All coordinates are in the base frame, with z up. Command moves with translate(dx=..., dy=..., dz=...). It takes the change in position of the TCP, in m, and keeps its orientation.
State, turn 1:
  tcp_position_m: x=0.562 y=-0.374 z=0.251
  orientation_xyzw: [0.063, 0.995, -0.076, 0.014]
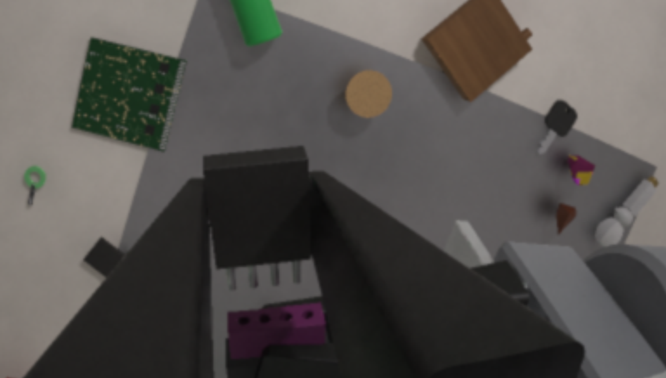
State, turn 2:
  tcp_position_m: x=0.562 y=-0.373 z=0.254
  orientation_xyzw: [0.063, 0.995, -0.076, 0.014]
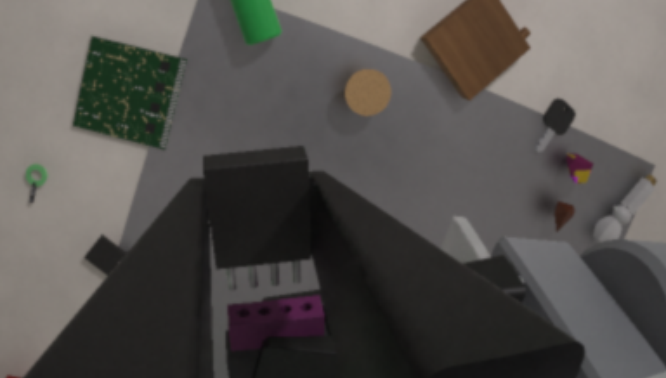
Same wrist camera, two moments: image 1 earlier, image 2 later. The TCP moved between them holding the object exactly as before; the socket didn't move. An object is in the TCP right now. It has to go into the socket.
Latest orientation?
[0.063, 0.995, -0.076, 0.014]

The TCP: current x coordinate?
0.562

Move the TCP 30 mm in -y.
translate(dx=0.000, dy=-0.030, dz=0.000)

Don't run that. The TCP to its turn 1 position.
translate(dx=0.000, dy=-0.001, dz=-0.003)
